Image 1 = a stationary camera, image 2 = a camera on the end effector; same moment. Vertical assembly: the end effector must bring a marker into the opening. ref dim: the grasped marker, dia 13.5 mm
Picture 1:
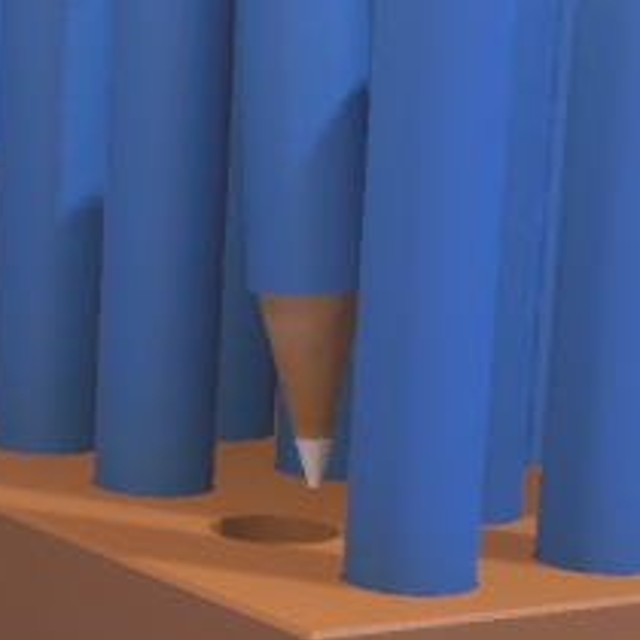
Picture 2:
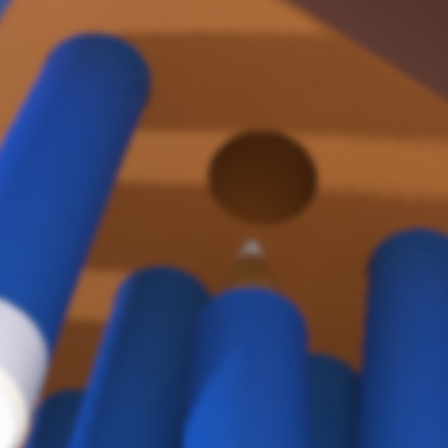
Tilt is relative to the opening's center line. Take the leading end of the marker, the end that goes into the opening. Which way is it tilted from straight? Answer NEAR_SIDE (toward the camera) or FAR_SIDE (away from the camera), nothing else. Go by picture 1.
NEAR_SIDE

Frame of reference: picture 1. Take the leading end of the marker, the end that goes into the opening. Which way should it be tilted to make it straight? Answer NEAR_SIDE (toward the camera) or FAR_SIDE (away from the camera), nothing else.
FAR_SIDE

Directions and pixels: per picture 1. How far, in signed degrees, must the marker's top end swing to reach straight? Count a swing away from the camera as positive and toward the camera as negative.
-2°

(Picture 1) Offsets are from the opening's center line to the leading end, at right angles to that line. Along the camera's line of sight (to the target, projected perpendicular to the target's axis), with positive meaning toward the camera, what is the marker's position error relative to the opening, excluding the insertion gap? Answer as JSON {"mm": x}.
{"mm": -7.0}

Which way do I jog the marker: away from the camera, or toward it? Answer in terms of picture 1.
toward

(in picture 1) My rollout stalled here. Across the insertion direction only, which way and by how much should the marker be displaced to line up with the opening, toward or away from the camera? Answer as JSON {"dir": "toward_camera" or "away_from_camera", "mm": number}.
{"dir": "toward_camera", "mm": 7.0}

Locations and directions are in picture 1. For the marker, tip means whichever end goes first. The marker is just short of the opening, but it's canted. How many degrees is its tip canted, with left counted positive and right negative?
-4°

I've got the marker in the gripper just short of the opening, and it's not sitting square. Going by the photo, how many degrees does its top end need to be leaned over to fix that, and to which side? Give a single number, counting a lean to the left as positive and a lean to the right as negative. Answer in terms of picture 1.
-4°

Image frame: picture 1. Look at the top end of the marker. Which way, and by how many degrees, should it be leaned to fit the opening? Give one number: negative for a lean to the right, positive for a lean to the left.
-4°

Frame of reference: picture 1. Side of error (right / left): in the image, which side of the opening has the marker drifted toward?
Right

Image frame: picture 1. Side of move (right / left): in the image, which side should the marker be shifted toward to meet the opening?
Left

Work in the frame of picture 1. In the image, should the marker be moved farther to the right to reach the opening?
No
